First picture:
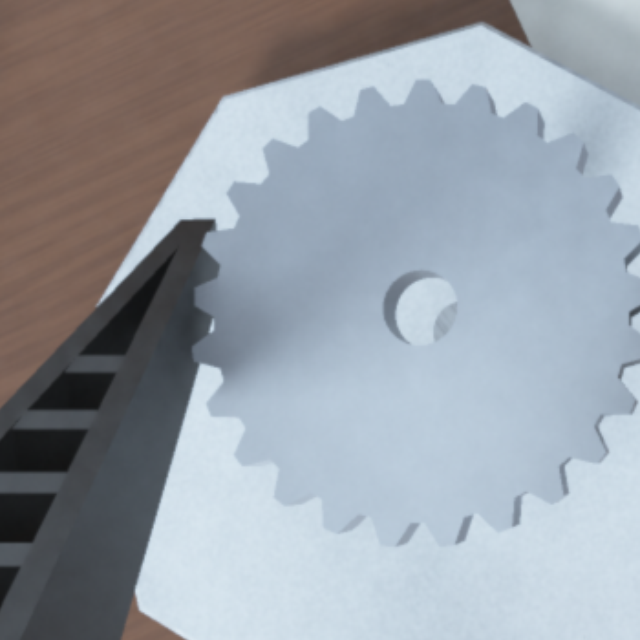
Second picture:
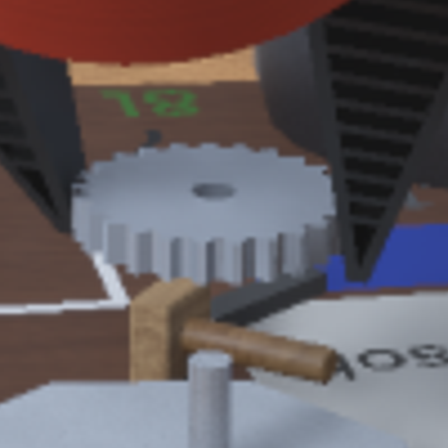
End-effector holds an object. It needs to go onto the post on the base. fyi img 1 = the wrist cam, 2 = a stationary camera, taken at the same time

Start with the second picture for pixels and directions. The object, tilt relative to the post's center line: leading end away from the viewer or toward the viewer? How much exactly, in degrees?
0.1° away

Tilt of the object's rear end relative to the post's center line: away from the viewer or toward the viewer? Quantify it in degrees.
0.1° toward
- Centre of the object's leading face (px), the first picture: [431, 313]
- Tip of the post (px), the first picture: [463, 331]
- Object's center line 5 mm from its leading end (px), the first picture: [423, 309]
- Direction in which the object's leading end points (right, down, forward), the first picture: [0.06, 0.19, 0.98]
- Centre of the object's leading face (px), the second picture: [213, 230]
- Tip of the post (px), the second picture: [210, 359]
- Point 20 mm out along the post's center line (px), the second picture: [212, 251]
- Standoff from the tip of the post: 24 mm
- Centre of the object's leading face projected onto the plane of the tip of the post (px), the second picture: [210, 359]
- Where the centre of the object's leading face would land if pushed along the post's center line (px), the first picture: [463, 331]
